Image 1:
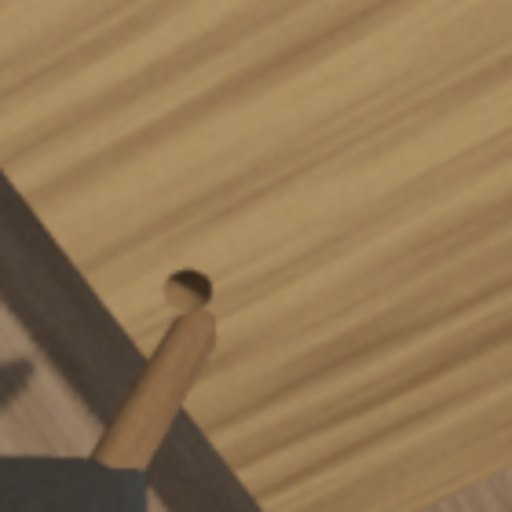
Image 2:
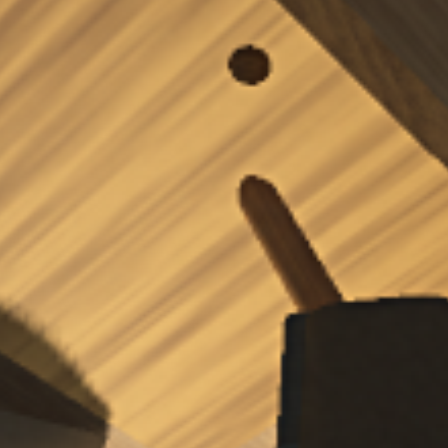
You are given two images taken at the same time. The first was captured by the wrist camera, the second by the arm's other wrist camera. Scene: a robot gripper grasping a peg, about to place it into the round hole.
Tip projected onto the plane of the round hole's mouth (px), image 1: [195, 236]
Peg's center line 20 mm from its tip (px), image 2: [310, 287]
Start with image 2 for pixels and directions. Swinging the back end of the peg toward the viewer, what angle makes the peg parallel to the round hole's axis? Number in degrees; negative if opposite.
-6.0
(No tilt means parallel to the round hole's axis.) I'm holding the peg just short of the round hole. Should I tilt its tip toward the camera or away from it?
Toward the camera.
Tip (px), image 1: [202, 319]
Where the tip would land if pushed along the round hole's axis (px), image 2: [256, 113]
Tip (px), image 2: [250, 184]
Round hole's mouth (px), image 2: [249, 65]
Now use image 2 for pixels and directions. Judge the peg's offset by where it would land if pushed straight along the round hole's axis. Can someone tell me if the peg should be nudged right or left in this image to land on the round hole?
It should be nudged left.
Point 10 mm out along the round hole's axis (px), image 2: [245, 112]
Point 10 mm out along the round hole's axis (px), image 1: [191, 347]
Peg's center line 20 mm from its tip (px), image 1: [127, 445]
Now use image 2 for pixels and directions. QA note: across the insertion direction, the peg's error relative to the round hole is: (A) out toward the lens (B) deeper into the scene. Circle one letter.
B
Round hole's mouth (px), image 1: [187, 290]
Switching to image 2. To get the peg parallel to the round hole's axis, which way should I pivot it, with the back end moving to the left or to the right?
Left
